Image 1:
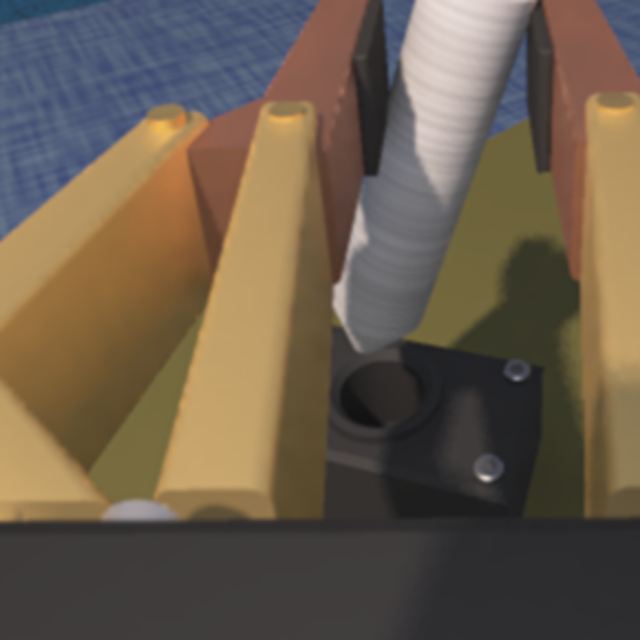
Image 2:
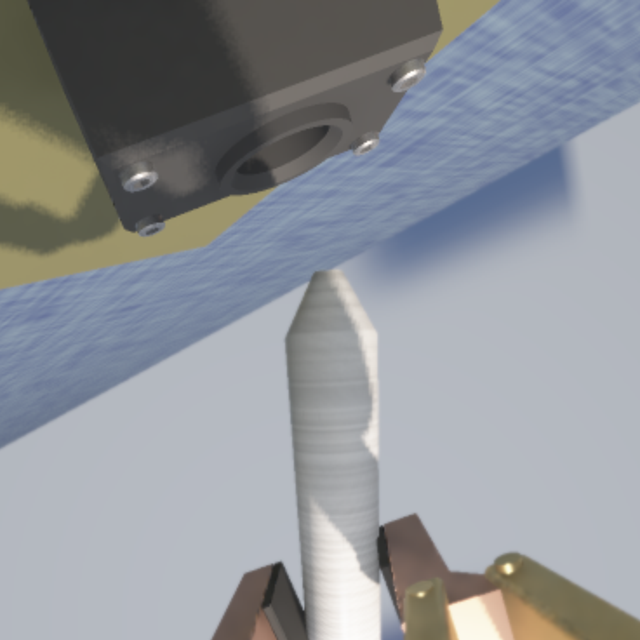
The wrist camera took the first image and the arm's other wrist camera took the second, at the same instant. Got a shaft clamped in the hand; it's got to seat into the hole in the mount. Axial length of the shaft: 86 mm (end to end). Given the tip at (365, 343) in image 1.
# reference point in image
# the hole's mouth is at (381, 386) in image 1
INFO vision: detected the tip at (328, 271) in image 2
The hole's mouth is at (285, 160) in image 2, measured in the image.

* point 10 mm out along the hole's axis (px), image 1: (378, 355)
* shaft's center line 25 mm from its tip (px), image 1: (393, 254)
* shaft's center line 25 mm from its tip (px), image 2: (333, 402)
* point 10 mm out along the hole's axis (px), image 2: (304, 215)
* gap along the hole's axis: 22 mm
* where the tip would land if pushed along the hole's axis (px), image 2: (286, 144)
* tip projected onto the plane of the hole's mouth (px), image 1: (373, 414)
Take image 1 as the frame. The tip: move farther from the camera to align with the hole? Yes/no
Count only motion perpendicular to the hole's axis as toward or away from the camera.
yes
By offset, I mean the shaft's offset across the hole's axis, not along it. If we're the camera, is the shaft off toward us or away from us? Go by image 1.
toward us
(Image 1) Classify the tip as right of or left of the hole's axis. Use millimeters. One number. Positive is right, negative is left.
-3
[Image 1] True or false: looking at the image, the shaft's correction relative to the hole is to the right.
True
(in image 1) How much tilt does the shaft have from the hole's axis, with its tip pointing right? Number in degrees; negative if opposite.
-18
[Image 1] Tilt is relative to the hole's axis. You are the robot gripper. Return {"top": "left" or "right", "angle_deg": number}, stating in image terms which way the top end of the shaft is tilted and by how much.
{"top": "right", "angle_deg": 18}
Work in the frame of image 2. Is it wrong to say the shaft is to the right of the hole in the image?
No
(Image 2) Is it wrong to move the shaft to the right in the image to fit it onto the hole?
Yes
